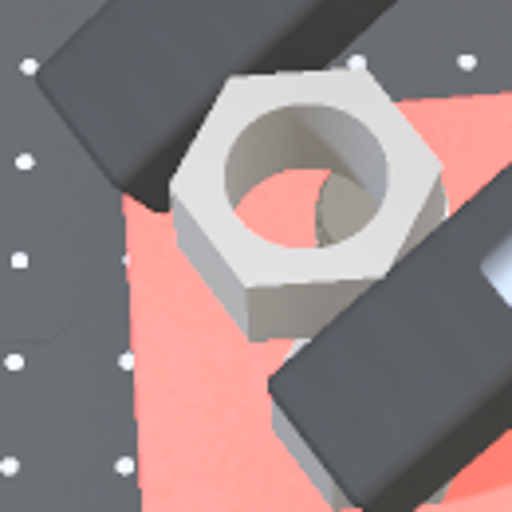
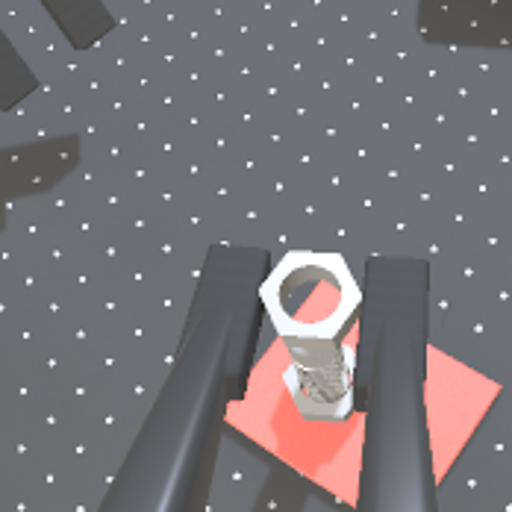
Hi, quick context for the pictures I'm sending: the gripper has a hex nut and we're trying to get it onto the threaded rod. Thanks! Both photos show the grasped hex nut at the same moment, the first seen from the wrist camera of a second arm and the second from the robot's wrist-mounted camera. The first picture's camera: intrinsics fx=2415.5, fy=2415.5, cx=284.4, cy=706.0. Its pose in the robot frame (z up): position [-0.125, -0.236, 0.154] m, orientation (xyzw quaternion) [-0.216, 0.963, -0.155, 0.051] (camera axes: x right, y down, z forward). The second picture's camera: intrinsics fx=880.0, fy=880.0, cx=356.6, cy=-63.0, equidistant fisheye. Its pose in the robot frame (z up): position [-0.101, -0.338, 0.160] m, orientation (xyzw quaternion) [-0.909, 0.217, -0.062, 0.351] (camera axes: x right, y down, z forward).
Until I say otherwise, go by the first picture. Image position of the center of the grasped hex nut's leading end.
[307, 238]

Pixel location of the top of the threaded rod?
[382, 205]

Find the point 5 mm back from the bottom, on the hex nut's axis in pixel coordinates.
[306, 192]

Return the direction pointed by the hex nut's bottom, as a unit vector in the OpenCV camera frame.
[0.02, 0.31, 0.95]

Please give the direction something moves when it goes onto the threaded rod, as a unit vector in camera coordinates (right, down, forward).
[0.03, 0.32, 0.95]

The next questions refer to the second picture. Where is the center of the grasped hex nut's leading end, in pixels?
[314, 308]

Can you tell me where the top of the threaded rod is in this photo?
[314, 346]

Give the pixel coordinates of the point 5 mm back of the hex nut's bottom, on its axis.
[311, 297]

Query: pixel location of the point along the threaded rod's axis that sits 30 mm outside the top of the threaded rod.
[292, 280]

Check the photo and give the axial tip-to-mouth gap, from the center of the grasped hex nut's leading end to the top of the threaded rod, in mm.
2 mm

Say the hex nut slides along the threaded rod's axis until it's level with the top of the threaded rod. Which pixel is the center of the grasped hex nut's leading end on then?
[316, 312]

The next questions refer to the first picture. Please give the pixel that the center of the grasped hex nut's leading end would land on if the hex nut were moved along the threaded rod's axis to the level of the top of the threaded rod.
[308, 256]

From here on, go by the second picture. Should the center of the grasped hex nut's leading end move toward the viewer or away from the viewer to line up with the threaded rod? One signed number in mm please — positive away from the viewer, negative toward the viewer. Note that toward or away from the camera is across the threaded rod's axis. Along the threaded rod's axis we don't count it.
-5

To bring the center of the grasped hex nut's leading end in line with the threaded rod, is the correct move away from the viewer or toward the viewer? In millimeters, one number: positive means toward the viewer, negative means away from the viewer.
5

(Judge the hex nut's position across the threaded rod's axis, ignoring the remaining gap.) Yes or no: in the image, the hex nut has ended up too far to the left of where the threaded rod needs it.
No

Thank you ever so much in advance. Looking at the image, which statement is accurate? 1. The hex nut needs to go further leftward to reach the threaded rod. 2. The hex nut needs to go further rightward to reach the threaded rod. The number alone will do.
1

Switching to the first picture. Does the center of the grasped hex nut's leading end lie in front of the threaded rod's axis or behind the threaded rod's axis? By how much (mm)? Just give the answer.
In front, 3 mm

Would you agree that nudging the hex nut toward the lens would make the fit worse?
Yes
